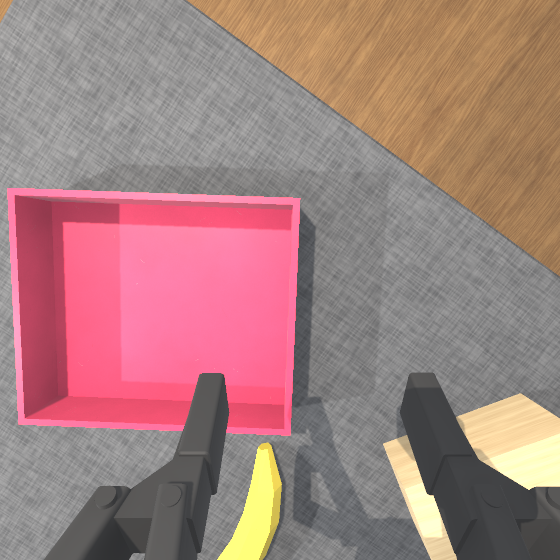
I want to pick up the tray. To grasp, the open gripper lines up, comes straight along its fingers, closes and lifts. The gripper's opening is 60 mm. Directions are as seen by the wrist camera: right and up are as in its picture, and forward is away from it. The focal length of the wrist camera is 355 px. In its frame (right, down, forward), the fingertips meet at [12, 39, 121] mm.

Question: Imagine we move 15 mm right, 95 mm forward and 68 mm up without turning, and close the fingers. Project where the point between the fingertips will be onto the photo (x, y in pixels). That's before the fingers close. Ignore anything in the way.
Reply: [324, 231]

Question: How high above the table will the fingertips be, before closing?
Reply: 27 mm

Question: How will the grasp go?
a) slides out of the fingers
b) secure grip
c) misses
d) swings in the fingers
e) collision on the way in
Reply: b

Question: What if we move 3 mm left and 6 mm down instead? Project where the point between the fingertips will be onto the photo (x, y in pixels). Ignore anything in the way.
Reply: [307, 410]

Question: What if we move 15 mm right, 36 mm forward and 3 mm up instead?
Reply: [341, 361]
